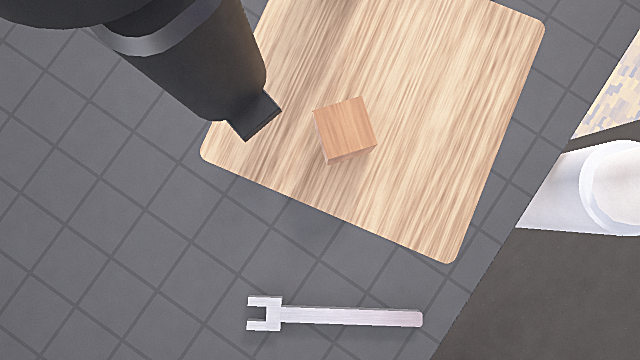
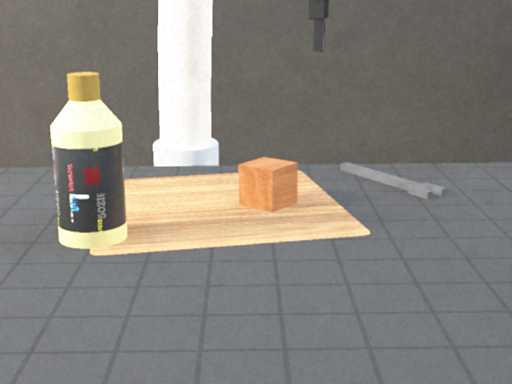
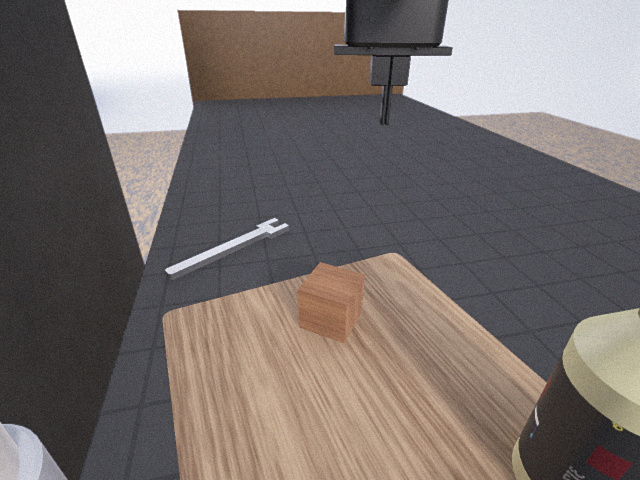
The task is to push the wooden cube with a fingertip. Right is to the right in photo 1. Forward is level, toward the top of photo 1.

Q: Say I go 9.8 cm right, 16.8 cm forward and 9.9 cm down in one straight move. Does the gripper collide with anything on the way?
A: Yes
